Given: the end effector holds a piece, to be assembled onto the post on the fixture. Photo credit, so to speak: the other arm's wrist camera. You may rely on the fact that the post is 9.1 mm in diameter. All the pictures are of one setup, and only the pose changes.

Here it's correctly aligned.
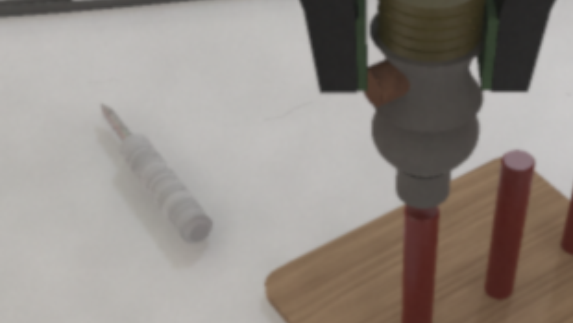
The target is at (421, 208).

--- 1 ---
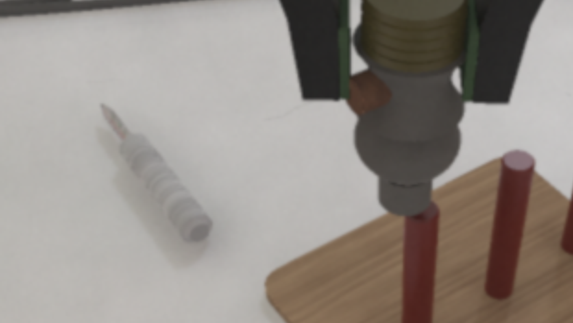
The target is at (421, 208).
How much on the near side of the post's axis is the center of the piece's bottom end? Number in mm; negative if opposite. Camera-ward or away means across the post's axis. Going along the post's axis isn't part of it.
0.4
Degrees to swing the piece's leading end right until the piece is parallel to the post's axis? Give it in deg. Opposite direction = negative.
1
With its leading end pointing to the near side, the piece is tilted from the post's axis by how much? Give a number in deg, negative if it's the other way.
0
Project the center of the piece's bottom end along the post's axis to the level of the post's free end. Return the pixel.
(404, 209)

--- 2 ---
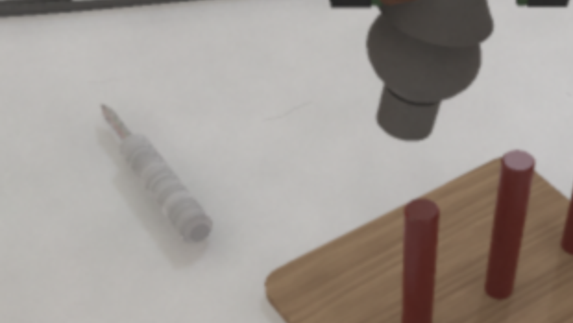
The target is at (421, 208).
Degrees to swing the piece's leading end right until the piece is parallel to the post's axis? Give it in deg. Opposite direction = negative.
12
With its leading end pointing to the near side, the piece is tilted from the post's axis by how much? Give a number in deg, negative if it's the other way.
3
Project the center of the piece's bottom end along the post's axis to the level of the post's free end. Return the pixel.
(402, 208)

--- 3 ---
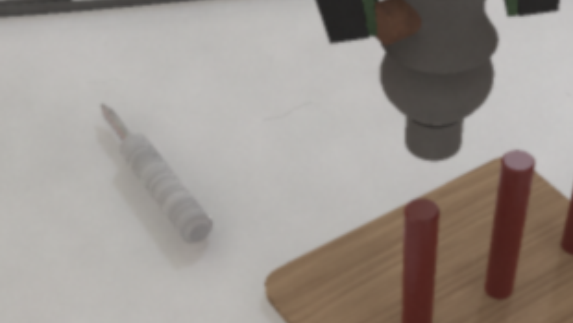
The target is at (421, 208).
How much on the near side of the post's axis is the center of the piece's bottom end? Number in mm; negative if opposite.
-0.9
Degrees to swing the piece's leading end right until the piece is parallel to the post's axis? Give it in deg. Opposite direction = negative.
0
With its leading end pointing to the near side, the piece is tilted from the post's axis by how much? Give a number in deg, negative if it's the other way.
0
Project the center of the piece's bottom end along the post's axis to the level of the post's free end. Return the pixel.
(429, 206)

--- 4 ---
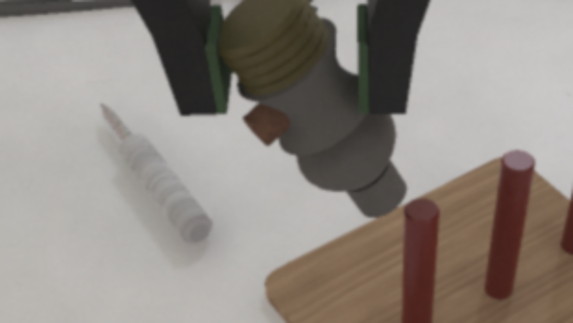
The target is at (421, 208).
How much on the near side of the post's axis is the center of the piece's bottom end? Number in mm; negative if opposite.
0.7
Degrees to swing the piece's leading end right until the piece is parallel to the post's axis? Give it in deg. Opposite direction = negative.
-28
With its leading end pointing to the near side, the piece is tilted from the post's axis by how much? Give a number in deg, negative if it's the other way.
0
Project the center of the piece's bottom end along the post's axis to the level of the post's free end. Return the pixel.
(383, 209)

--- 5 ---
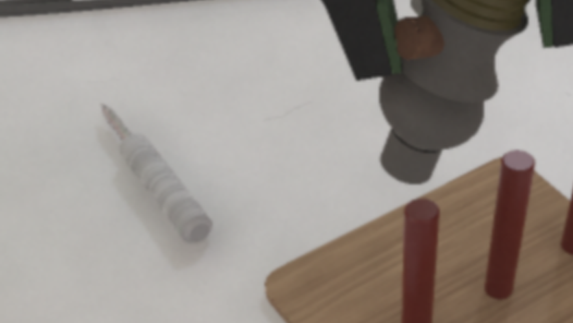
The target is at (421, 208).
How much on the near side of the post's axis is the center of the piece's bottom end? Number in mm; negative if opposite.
-1.8
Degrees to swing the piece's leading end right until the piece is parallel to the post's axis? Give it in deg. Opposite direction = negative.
17
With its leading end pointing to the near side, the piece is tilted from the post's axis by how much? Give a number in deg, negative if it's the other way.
5
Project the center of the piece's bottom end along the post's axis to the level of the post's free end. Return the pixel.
(404, 203)

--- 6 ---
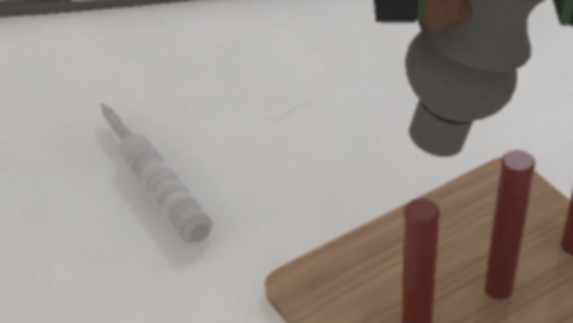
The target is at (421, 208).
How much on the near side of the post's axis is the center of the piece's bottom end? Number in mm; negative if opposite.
-0.3
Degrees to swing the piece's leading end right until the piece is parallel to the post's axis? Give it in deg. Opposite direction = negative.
14
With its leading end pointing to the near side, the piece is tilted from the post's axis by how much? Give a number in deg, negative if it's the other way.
2
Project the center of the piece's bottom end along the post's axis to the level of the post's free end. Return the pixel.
(431, 208)

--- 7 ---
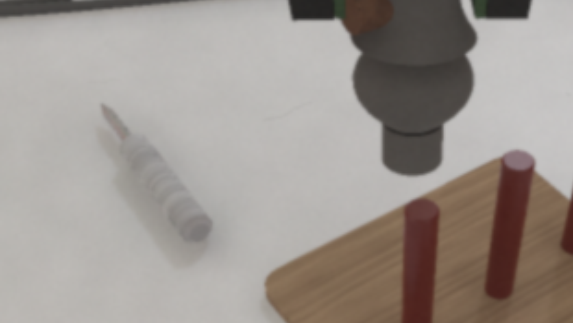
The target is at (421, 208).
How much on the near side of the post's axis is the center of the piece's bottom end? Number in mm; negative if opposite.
12.8
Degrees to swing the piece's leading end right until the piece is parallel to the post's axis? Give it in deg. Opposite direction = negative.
-1
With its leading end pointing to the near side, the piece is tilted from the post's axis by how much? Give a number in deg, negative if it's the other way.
9
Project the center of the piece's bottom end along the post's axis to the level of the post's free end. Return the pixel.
(409, 245)
